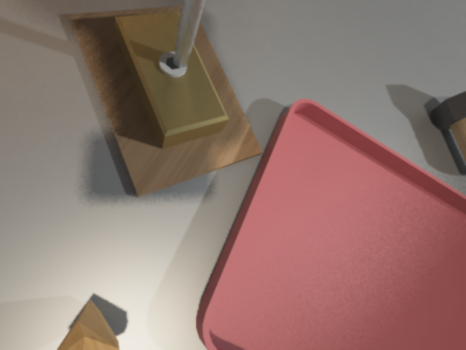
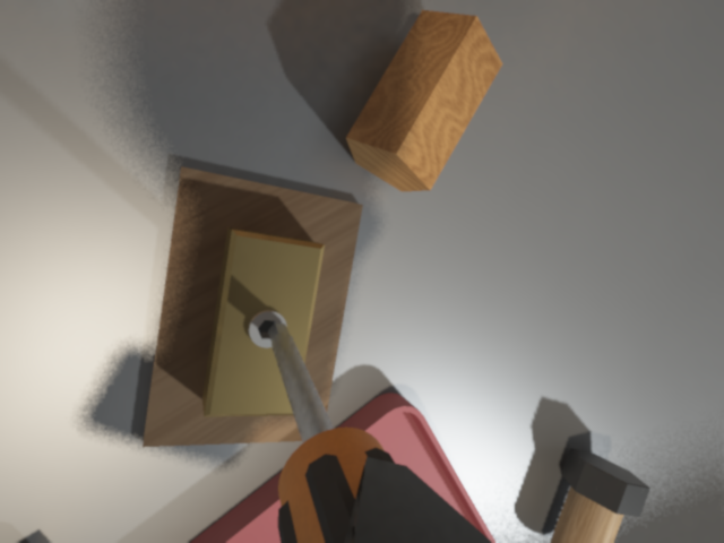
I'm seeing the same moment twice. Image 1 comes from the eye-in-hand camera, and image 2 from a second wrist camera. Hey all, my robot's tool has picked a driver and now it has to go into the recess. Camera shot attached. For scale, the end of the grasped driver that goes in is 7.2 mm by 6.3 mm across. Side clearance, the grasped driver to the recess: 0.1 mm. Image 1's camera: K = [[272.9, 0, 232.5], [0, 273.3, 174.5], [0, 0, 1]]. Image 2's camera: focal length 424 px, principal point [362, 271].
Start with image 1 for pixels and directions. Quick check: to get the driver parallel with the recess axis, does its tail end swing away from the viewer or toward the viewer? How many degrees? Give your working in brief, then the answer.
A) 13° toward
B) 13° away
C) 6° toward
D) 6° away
If it were straight, the driver would be seen about 40° from end-on
It's seen about 34° from end-on
Its tail end leans 40 - 34 = 6° toward the viewer, so its leading end points away from the viewer
=> D

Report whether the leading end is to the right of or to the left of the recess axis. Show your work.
Leading end at [180, 61], recess at [173, 63]
Gap along the axis ≈ 0.5 mm
Pushed straight in, it lands at [180, 62]
Its miss has a component of 6.5 px to the right
Scale that way ≈ 2.21 px/mm
Offset = 6.5 / 2.21 = 2.9 mm
=> Right

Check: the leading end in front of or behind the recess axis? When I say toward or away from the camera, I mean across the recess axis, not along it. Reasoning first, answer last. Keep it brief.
Image 1: leading end at [180, 61], recess at [173, 63]
Image 2: leading end at [278, 331], recess at [268, 329]
Let g be the gap along the axis, d the offset away from image 1's camera, and s the offset to the right in image 1
s ≈ 2.9 mm
In image 1 it looks 1.4 mm out along the axis: 0.64 g + 0.77 d - 0.01 s = 1.4
In image 2 it looks 2.3 mm across the axis (right is positive): 0.95 d + 0.32 s = 2.3
Solving: g = 0.5 mm, d = 1.4 mm
=> Behind

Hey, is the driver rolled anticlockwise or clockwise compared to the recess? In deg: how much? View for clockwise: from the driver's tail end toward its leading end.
Clockwise, 1°
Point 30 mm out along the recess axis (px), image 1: [182, 8]
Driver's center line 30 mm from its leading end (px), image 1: [190, 15]
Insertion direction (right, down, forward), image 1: [-0.31, 0.30, 0.90]
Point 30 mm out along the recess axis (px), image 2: [288, 358]
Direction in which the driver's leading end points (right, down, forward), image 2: [-0.32, -0.24, 0.92]
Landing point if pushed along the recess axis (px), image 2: [277, 331]

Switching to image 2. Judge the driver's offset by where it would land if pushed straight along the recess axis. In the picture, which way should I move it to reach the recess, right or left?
left

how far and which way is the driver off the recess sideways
3.2 mm right
